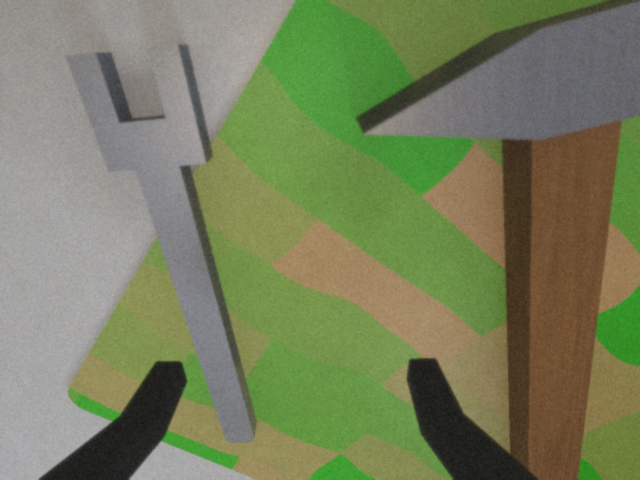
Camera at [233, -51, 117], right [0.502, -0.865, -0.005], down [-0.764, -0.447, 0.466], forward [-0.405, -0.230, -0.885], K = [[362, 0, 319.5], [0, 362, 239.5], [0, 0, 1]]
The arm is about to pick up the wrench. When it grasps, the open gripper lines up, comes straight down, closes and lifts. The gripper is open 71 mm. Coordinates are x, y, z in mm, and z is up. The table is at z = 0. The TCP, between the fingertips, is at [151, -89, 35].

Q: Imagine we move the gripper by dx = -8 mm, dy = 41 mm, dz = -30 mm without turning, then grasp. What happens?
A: It's held firmly, and lifts cleanly.

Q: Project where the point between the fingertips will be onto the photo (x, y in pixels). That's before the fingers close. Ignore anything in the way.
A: [195, 281]

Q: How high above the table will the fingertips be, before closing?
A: 5 mm
